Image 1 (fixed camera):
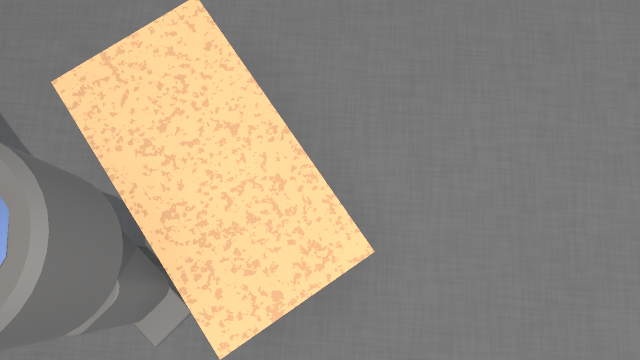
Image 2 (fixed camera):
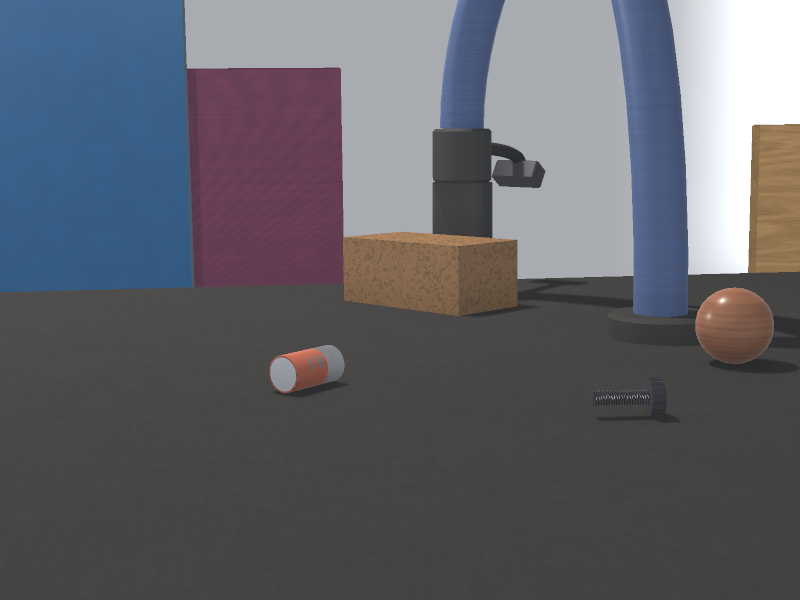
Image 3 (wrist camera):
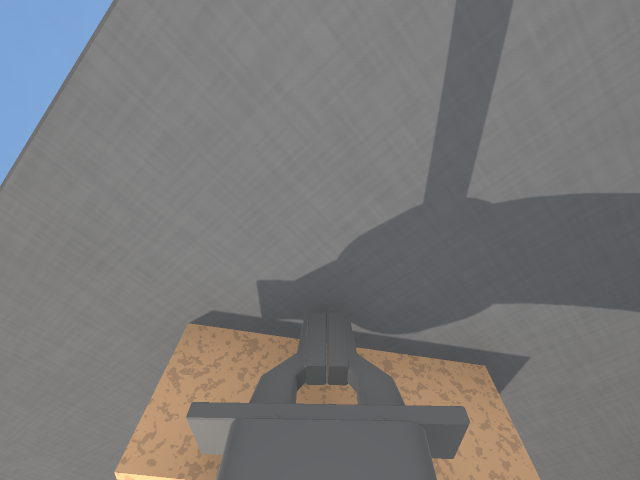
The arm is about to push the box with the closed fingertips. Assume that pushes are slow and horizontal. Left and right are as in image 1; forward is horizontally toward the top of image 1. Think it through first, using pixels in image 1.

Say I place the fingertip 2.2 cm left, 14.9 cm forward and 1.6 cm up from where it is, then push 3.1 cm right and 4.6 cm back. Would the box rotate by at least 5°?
Center of mass: (220, 177)
Path: (121, 23) to (166, 91)
Looking along the push, its line passes 0.1 cm left of the center of mass.
That leaves almost no lever to turn it.
Answer: No
